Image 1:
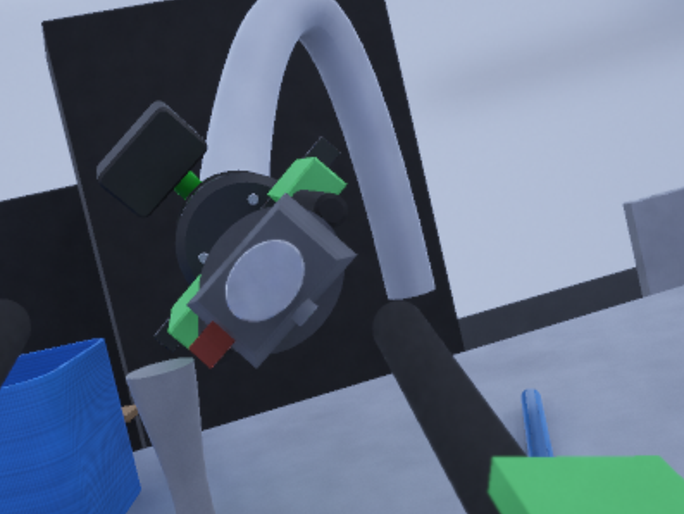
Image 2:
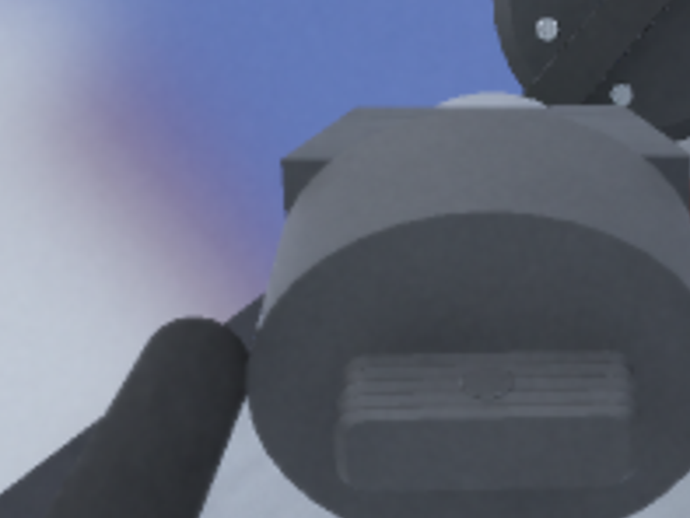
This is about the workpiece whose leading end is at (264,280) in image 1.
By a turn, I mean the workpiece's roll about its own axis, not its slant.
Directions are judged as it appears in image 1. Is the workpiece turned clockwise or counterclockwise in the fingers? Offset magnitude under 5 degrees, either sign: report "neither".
neither
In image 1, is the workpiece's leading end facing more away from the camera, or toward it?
toward
